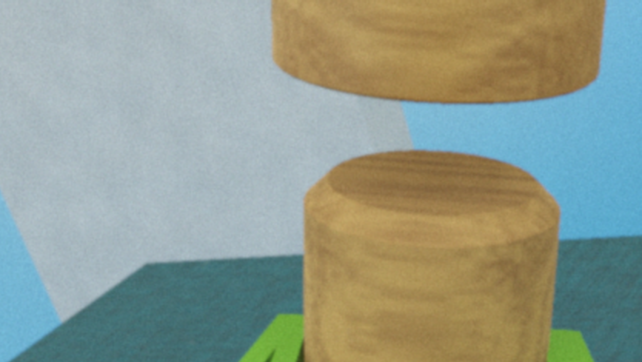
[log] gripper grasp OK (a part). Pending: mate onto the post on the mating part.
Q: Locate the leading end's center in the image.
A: [436, 64]

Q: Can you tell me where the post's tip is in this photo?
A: [433, 180]

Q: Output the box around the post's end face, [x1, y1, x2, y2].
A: [327, 149, 539, 215]

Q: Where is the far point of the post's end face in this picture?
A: [434, 150]

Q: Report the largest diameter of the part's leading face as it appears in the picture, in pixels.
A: 325 px

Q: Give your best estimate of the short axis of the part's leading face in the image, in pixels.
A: 73 px

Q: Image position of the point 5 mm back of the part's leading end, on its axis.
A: [438, 3]

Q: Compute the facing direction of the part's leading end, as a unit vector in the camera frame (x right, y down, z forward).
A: [-0.05, 0.89, 0.46]

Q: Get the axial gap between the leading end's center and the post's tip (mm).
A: 10 mm

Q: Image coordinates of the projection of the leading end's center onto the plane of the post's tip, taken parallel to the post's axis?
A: [431, 174]

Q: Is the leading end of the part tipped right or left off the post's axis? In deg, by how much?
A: Left, 0.1°

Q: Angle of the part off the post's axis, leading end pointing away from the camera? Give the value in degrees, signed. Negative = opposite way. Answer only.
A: -0.1

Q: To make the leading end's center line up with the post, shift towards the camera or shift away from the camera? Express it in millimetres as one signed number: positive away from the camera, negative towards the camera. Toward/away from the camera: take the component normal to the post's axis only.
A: -2

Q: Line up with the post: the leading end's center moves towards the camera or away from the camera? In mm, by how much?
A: Towards, 2 mm
